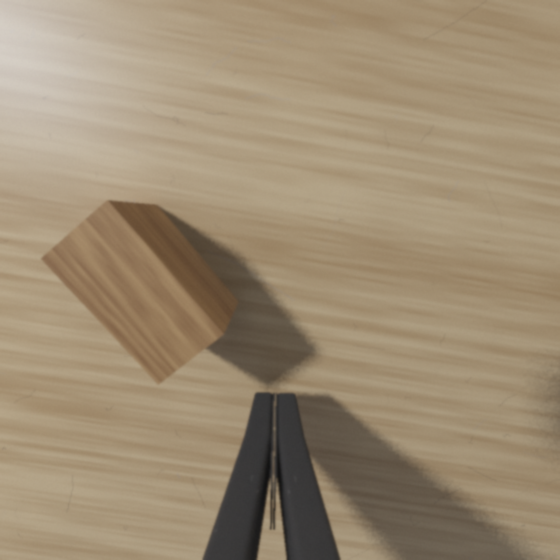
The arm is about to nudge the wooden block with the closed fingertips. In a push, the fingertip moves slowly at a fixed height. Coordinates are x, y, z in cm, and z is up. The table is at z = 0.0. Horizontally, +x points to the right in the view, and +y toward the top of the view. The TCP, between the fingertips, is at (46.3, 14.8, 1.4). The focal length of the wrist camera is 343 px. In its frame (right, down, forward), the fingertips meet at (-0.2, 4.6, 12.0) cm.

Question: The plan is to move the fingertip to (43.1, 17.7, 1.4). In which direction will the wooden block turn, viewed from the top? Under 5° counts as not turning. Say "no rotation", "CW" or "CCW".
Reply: CW
